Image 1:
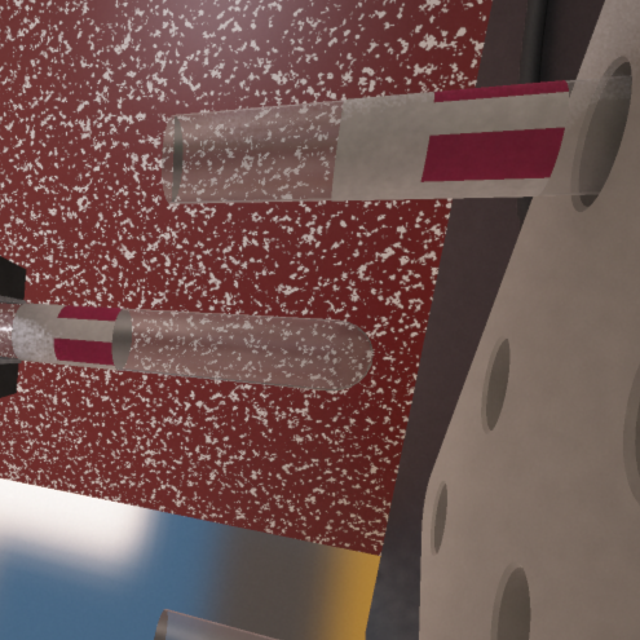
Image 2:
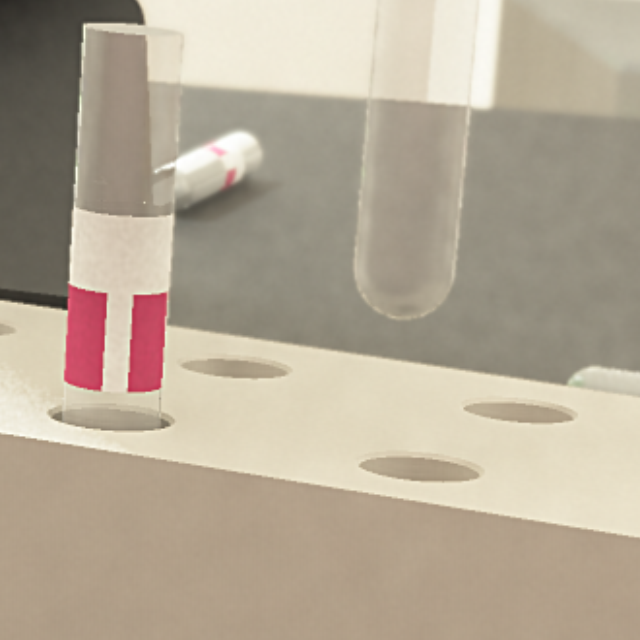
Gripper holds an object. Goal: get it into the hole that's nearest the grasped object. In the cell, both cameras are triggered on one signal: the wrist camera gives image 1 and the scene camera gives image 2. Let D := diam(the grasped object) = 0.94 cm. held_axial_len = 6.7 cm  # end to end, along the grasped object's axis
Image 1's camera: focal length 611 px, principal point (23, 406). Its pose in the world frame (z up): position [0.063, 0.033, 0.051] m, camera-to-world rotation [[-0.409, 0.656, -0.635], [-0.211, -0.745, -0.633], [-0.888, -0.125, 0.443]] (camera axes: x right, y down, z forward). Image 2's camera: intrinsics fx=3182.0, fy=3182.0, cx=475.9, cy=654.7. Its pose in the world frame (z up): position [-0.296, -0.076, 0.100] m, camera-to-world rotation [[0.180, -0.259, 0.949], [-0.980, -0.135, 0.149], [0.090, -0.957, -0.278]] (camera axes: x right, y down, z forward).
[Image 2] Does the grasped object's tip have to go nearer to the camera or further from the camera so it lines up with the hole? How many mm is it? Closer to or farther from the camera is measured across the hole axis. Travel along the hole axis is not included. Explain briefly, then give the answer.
Image 2: tip at (400, 317), hole at (419, 466)
Image 1: tip at (372, 358), hole at (494, 384)
Let g be the gap along the axis, d the offset away from image 2's camera, and s the offset to the right in image 2
s ≈ -3.0 mm
In image 2 it looks 13.6 mm out along the axis: 0.98 g + 0.22 d = 13.6
In image 1 it looks -1.9 mm across the axis (down is positive): 0.47 d + 0.88 s = -1.9
Solving: g = 13.5 mm, d = 1.6 mm
Final answer: 1.6 mm nearer
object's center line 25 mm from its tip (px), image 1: (177, 343)
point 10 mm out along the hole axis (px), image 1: (400, 376)
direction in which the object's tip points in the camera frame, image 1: [0.89, 0.12, -0.45]
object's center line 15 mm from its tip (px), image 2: (414, 155)
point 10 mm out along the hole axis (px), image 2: (429, 361)
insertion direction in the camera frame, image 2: [-0.09, 0.96, 0.28]
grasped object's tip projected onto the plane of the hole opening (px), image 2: (388, 459)
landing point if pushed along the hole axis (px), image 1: (502, 368)
